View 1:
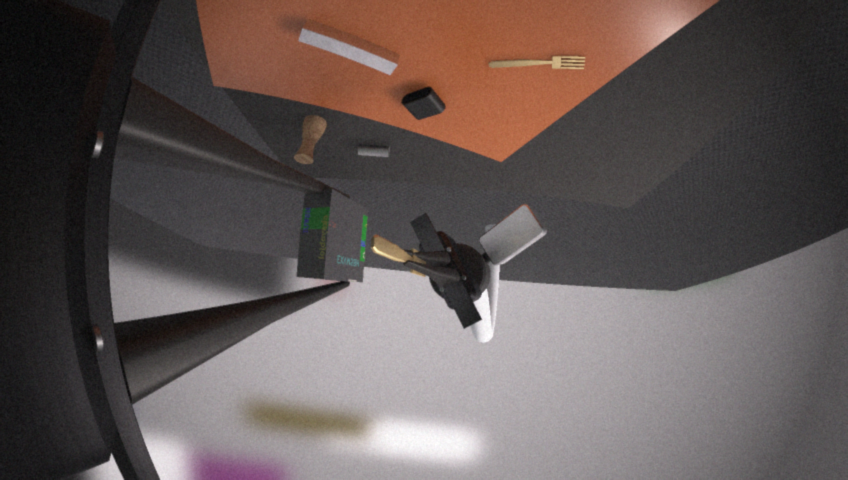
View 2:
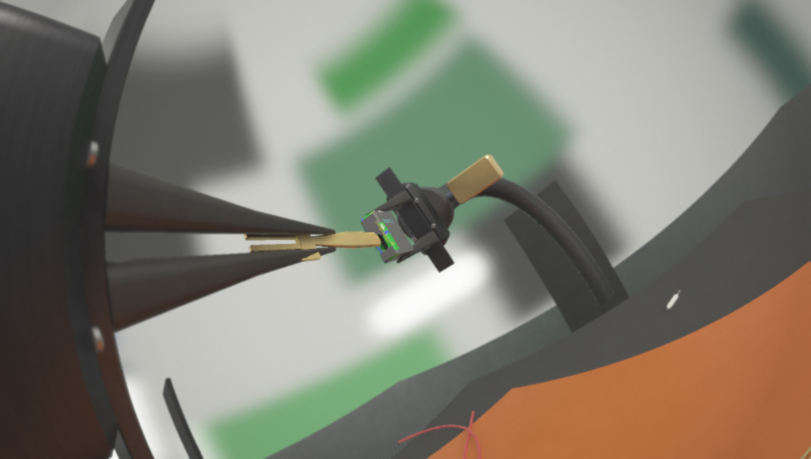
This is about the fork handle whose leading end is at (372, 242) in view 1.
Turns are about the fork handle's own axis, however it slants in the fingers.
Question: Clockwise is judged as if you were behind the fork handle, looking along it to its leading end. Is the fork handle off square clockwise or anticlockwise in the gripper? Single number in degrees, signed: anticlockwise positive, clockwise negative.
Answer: 29

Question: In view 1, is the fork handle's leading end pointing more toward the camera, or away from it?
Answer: Toward

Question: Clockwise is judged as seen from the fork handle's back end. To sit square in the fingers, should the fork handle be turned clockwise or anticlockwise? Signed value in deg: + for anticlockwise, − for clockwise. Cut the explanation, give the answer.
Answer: -29
